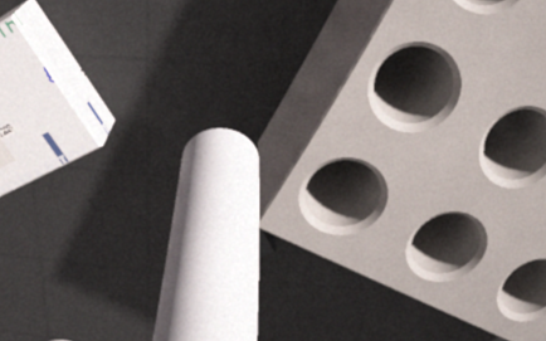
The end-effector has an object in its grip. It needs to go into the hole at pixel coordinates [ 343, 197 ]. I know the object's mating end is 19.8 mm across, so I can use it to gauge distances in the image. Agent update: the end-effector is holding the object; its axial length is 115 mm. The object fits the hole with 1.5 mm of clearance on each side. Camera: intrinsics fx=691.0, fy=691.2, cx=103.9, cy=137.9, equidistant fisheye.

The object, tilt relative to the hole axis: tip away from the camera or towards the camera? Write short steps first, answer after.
If it were straight, the object would be seen about 29° from end-on
It's seen about 35° from end-on
Its tail end leans 35 - 29 = 6° away from the camera, so its tip points towards the camera
Final answer: towards

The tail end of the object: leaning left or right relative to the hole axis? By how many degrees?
right, 1°

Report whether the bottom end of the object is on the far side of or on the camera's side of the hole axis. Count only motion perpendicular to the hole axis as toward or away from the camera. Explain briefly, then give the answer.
Tip at (220, 158), hole at (343, 197)
Gap along the axis ≈ 15.6 mm
Pushed straight in, it lands at (224, 131)
Its miss has a component of 70.0 px towards the camera
Scale that way ≈ 3.08 px/mm
Offset = 70.0 / 3.08 = 22.7 mm
Final answer: camera's side

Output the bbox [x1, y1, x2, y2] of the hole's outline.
[305, 163, 381, 229]

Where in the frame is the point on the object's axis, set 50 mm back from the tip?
(209, 299)

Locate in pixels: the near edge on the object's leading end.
(217, 129)

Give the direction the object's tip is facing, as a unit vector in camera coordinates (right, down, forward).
[0.18, -0.55, 0.82]

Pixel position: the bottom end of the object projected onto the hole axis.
(348, 227)

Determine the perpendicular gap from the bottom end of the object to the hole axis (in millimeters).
40.7 mm
